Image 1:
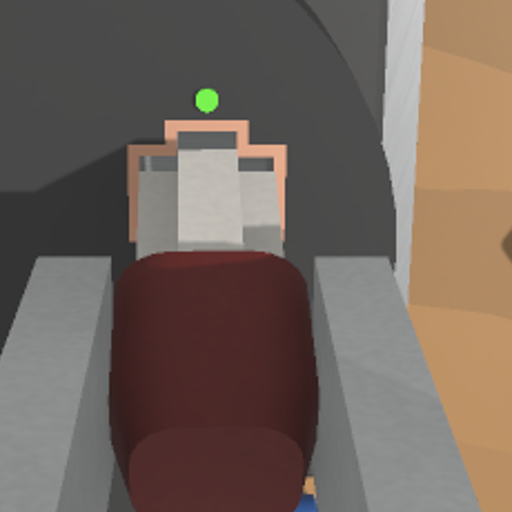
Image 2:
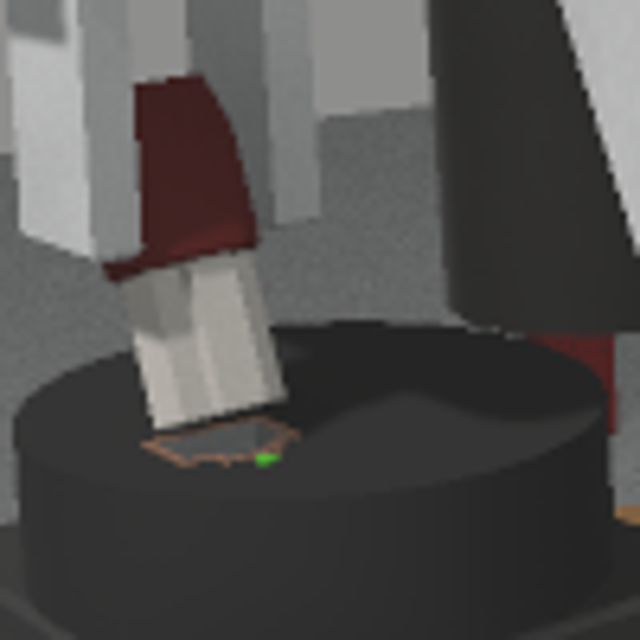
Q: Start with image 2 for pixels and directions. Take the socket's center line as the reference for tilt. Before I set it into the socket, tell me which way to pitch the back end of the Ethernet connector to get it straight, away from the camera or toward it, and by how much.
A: Toward the camera by 17°
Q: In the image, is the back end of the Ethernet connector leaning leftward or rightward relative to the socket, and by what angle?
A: Leftward, 10°
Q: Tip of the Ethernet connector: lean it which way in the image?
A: Left
